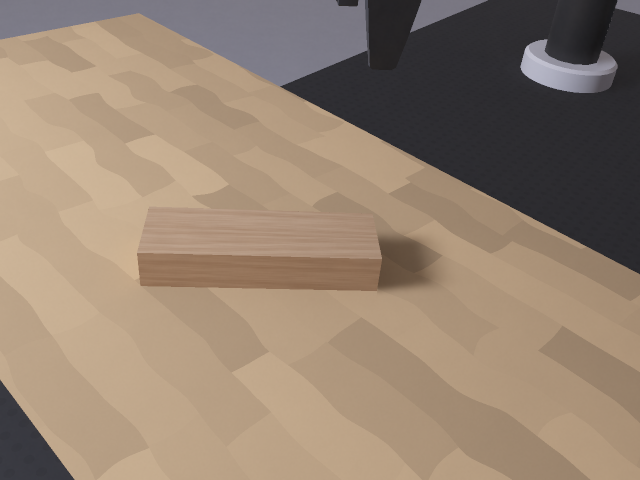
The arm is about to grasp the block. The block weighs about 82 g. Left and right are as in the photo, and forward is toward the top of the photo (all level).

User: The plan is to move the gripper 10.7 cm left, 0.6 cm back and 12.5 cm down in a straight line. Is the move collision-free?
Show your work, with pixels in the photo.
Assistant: Path of the gripper's tip: [362, 33] to [122, 265]
Height above the table: 15.5 cm to 2.9 cm
Nothing is in the way.
Answer: Yes.
